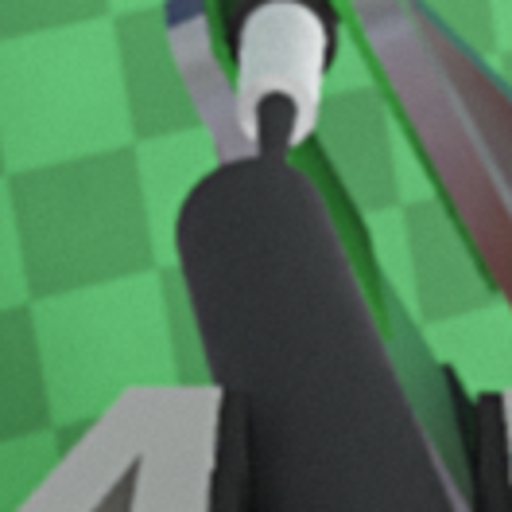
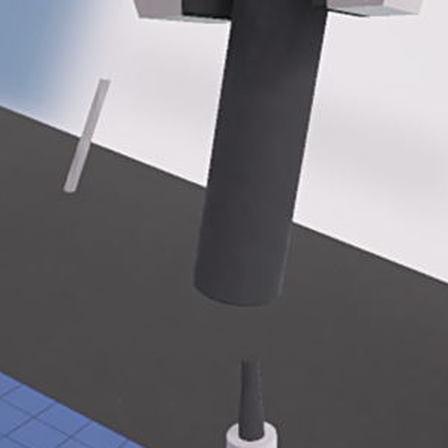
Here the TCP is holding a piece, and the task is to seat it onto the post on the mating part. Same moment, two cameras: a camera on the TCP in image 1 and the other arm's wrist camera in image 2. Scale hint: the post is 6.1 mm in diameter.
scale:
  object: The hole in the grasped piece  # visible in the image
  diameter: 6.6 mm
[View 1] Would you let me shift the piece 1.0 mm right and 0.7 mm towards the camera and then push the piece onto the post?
Not yet. Swing the piece's tail end 11 deg left and 2 deg away from the camera, pivoting on its leading end. Then make that move, and slide it straight on.
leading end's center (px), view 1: (250, 227)
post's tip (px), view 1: (272, 163)
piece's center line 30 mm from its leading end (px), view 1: (336, 477)
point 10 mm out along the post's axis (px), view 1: (266, 232)
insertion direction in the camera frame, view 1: [0.01, -0.25, 0.97]
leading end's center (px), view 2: (235, 287)
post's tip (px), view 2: (249, 358)
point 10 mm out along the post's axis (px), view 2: (246, 270)
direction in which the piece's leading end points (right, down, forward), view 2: [-0.16, 0.98, 0.14]
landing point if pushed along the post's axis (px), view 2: (238, 359)
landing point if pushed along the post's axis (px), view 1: (255, 172)
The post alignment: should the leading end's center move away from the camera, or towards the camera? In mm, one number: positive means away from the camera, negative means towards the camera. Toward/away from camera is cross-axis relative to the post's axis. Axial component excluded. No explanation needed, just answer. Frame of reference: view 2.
0.0
